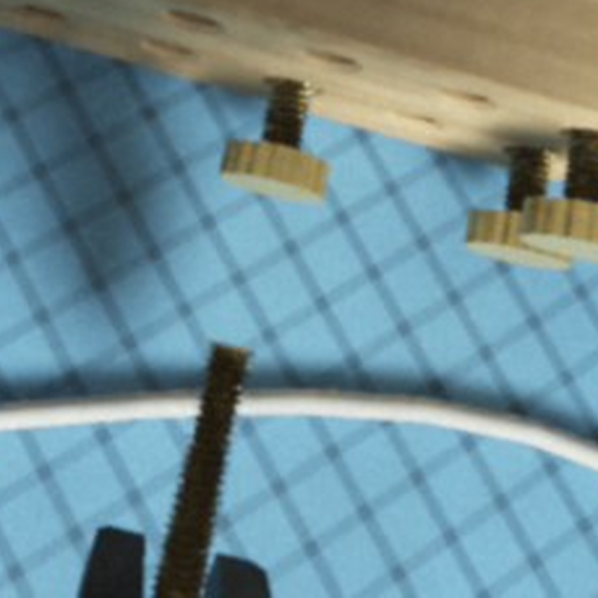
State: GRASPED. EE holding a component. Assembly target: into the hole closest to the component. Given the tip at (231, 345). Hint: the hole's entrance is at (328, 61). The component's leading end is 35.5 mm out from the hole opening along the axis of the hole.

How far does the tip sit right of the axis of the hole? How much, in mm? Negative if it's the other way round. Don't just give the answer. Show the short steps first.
Tip at (231, 345), hole at (328, 61)
Gap along the axis ≈ 35.5 mm
Pushed straight in, it lands at (297, 53)
Its miss has a component of 32.9 px left
Scale that way ≈ 8.18 px/mm
Offset = 32.9 / 8.18 = 4.0 mm
Final answer: -4.0

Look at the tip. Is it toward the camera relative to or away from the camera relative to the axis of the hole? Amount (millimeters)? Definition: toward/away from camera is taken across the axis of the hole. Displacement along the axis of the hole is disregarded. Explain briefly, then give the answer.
Tip at (231, 345), hole at (328, 61)
Gap along the axis ≈ 35.5 mm
Pushed straight in, it lands at (297, 53)
Its miss has a component of 1.1 px toward the camera
Scale that way ≈ 2.1 px/mm
Offset = 1.1 / 2.1 = 0.5 mm
Final answer: 0.5 mm toward

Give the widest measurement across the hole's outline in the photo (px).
55

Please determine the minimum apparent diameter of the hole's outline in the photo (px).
14

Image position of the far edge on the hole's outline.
(327, 68)

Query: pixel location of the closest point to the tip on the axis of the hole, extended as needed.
(265, 354)
